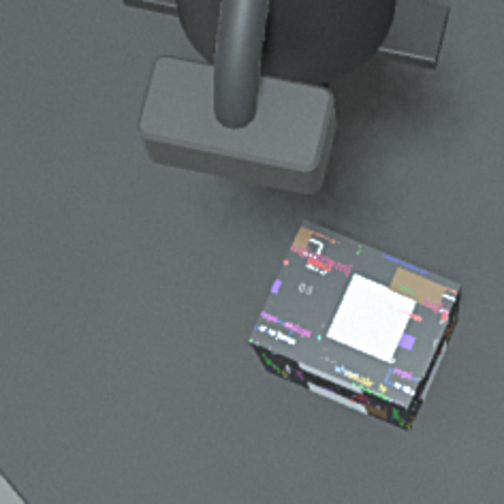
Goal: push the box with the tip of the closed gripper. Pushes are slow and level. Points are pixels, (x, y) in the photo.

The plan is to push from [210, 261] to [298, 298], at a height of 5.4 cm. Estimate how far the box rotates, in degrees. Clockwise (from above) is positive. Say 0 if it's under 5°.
0
